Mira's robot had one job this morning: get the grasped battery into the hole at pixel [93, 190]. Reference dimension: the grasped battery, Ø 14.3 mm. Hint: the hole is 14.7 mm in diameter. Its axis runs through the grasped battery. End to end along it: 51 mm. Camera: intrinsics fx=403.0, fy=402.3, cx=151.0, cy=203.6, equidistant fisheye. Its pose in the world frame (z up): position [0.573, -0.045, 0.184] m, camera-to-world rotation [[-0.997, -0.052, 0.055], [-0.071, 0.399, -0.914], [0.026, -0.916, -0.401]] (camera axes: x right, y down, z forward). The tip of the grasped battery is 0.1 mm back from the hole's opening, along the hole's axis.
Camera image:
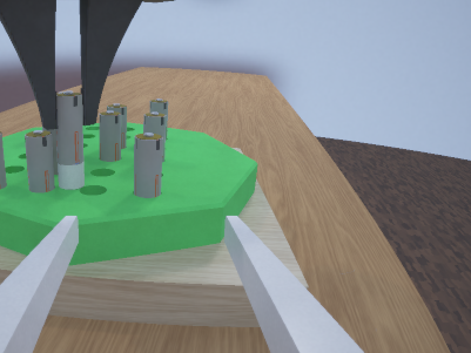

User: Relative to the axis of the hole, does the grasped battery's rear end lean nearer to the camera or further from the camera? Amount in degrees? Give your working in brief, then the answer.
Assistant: If it were straight, the grasped battery would be seen about 69° from end-on
It's seen about 69° from end-on
Its rear end leans 69 - 69 = 0°
Answer: 0°

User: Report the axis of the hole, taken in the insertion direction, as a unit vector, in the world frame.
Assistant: [0.00, 0.00, -1.00]

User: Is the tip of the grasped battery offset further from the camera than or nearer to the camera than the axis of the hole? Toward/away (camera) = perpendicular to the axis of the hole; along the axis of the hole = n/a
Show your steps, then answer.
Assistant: Tip at [71, 185], hole at [93, 190]
Gap along the axis ≈ 0.1 mm
Pushed straight in, it lands at [71, 185]
Its miss has a component of 5.4 px further from the camera
Scale that way ≈ 0.67 px/mm
Offset = 5.4 / 0.67 = 8.1 mm
Answer: Further

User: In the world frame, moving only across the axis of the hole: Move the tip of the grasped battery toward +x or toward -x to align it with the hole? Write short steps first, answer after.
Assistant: Move to the right ≈ 11.5 mm, along [-0.97, -0.24, 0.00]
Move further from the camera ≈ -8.0 mm, along [0.24, -0.97, 0.00]
x: 11.5 × -0.97 + -8.0 × 0.24 = -13.1 mm
Answer: -x

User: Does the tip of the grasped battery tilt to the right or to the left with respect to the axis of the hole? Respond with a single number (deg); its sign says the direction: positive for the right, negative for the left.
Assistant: 0

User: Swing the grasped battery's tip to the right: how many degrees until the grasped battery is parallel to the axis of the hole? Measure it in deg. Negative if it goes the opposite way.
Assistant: 0

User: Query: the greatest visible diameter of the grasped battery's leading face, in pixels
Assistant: 26

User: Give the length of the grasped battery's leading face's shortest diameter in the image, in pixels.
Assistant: 9

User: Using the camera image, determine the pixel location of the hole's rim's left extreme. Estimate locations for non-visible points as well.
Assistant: [79, 190]

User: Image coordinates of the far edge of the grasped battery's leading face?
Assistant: [71, 180]

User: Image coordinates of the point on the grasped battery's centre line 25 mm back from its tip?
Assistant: [69, 141]

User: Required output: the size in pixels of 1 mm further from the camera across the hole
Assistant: 0.7

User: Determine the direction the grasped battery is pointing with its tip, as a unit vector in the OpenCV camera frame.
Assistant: [-0.03, 0.92, 0.40]

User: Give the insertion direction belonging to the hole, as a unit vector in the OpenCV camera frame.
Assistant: [-0.03, 0.92, 0.40]

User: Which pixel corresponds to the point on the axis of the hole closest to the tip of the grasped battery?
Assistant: [93, 189]

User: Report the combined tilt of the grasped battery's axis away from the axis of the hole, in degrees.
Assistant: 0

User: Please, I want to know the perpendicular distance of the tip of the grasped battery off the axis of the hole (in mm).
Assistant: 14.1
